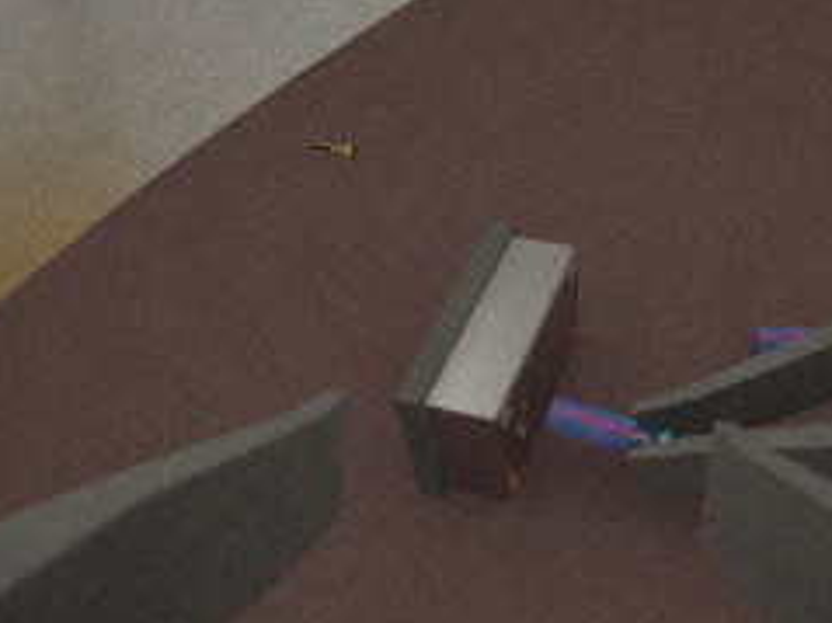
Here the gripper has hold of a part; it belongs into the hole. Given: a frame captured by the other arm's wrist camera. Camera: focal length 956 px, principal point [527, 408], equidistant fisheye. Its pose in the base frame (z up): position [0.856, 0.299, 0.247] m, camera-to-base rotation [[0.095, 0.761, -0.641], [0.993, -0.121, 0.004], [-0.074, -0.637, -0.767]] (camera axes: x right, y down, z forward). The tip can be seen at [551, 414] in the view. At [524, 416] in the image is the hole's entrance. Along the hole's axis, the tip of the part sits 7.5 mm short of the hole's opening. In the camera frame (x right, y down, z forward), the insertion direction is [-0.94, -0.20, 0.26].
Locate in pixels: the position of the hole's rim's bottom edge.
[520, 434]

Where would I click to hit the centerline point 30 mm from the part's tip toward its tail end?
[645, 443]

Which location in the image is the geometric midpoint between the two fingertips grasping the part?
[644, 451]

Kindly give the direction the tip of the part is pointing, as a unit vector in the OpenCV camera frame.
[-0.93, -0.29, 0.22]

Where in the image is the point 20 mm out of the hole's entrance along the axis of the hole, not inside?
[587, 430]

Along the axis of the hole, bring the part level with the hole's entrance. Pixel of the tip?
[528, 409]

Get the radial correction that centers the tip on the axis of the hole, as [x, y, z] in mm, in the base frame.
[3.2, -1.4, 0.6]

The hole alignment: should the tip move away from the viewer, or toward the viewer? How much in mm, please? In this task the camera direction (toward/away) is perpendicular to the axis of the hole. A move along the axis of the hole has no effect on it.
Can't tell exactly from this view: somewhere between 9.0 mm toward and 8.0 mm away. A closer look or another angle would help.

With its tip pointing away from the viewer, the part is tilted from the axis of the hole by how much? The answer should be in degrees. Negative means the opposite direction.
-2

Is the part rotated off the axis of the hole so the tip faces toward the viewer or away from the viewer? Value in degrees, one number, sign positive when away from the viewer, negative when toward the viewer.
-2

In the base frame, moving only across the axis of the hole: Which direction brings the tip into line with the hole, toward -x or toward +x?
+x

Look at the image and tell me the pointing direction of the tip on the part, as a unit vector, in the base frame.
[-0.45, -0.89, 0.08]
